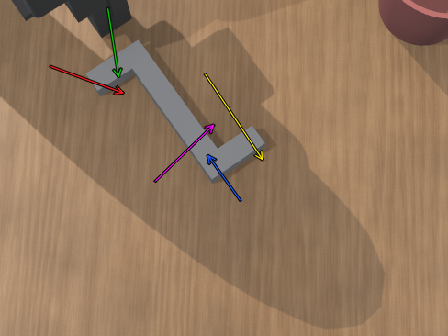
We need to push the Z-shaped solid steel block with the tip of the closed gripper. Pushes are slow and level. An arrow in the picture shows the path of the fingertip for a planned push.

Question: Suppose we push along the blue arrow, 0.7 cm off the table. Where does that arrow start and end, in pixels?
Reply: From (240, 200) to (208, 155)

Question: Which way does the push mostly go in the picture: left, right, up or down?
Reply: up

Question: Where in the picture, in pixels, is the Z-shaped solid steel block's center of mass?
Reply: (174, 110)

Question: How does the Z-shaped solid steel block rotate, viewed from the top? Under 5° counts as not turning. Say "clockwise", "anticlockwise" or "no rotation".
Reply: no rotation
